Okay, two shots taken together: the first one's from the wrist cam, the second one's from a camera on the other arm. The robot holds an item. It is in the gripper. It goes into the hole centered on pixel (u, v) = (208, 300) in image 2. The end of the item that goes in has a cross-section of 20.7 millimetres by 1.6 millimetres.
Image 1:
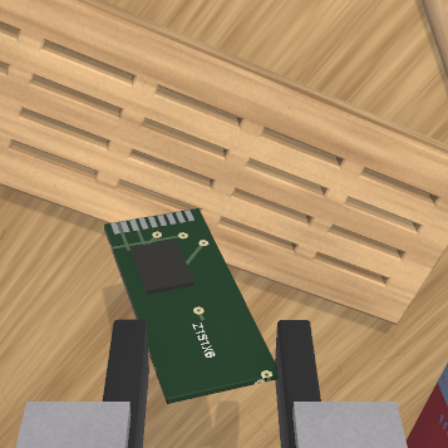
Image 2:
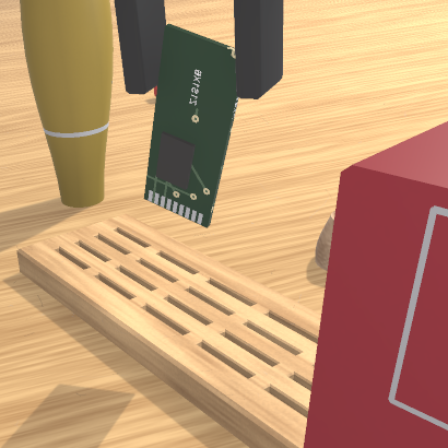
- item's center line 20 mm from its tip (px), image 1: (177, 279)
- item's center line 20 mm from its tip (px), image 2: (186, 151)
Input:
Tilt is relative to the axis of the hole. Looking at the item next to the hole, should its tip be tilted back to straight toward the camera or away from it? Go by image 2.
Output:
Its tip should be tilted back toward the camera.
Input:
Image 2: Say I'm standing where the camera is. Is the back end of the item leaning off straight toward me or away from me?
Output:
Toward
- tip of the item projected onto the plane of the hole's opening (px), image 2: (177, 303)
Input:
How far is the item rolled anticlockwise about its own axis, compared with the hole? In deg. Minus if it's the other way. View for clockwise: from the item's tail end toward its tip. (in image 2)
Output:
23
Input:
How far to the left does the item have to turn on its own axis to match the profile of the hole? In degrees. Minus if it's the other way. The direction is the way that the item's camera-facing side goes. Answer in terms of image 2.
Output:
23
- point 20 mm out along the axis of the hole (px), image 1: (186, 174)
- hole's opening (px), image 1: (185, 139)
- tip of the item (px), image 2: (176, 212)
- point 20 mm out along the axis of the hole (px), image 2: (209, 239)
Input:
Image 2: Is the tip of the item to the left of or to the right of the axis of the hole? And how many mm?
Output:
9.4 mm left
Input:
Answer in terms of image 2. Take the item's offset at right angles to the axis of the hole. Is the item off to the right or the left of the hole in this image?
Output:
The left
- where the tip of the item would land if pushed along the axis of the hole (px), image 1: (154, 162)
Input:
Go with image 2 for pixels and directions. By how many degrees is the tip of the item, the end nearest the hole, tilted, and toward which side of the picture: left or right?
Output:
9° to the left
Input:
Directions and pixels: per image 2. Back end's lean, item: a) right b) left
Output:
a
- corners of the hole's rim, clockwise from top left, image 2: (184, 288), (189, 286), (233, 312), (228, 314)
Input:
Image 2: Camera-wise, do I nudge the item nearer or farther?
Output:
farther
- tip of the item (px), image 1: (151, 218)
